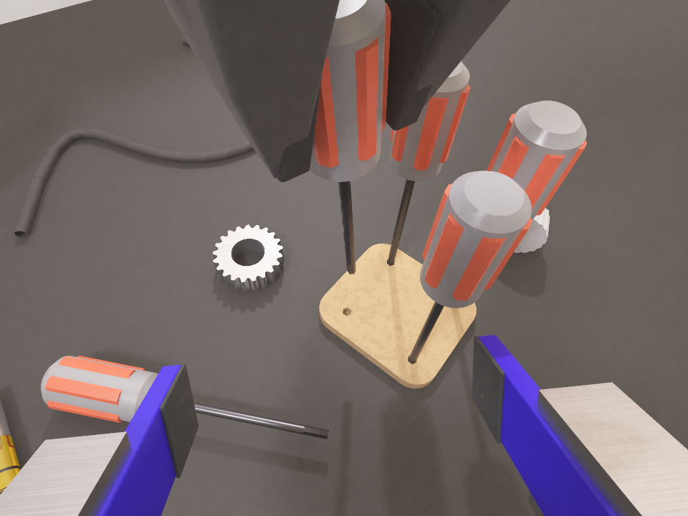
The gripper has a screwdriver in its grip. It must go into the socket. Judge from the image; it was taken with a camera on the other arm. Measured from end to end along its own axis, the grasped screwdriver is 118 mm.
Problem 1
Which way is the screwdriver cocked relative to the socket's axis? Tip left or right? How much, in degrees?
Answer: Right, 5 deg

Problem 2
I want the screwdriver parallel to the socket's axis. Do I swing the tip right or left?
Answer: Left

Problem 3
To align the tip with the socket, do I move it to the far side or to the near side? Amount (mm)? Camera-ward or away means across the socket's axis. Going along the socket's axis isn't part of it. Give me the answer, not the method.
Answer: Near side, 0.6 mm

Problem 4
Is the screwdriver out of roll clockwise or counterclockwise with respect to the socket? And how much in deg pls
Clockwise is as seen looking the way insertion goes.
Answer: Unclear from this view: somewhere between 27 deg clockwise and 8 deg counterclockwise. A closer look or another angle would help.

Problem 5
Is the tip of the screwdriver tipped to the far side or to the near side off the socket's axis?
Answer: Far side

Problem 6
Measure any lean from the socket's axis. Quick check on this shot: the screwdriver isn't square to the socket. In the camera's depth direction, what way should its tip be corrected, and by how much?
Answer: Toward the camera, 8°
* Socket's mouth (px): (347, 311)
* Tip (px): (351, 270)
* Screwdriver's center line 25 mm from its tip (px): (349, 242)
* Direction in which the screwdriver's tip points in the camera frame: [0.05, 0.44, 0.89]
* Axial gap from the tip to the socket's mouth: 36.9 mm
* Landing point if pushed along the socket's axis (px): (347, 310)
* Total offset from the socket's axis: 0.6 mm
